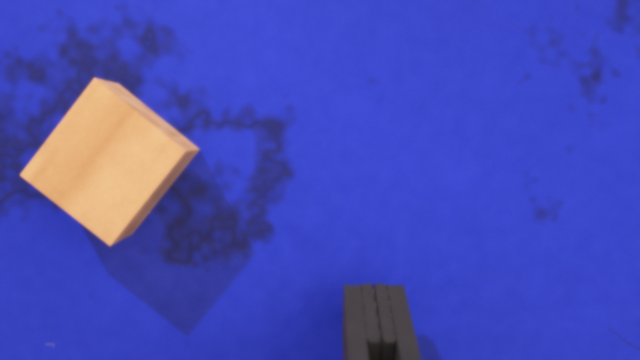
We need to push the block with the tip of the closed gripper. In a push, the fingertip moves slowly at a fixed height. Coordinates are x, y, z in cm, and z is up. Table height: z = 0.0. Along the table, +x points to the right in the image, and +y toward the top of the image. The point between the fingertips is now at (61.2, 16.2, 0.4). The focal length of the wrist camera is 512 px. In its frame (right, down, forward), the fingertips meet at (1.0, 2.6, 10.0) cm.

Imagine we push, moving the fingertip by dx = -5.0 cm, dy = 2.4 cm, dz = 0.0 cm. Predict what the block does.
It slides, and turns clockwise by about 30° (seen from above).

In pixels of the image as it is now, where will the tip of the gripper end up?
(111, 189)

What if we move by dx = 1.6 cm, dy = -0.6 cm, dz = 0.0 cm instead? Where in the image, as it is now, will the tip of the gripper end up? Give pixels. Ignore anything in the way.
(454, 338)
